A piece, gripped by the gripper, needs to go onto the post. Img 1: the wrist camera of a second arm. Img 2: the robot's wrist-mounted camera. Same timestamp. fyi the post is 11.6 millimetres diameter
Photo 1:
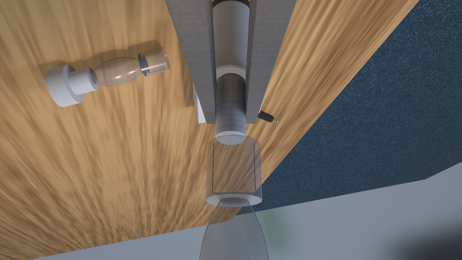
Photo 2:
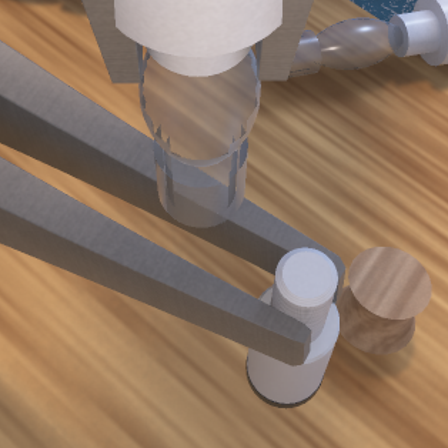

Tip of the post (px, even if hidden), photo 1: [231, 140]
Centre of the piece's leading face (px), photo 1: [233, 144]
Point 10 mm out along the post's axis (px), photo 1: [231, 165]
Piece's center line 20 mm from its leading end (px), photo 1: [234, 211]
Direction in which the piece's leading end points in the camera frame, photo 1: [0.00, -0.91, 0.42]
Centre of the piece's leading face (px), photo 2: [201, 187]
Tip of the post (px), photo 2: [307, 274]
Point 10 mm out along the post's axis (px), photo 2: [311, 254]
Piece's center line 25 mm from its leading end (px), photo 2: [200, 121]
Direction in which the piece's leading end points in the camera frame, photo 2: [0.01, 0.49, 0.87]
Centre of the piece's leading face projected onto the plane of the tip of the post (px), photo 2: [201, 213]
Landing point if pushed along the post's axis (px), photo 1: [233, 111]
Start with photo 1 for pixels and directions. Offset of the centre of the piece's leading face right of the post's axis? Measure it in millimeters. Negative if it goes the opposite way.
1
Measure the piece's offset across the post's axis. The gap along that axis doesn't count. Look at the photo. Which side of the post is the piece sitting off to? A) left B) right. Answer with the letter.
B
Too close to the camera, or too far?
Too close.
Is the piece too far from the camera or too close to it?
Too close to the camera, by 23 mm.
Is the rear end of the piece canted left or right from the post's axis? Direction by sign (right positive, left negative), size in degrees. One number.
0
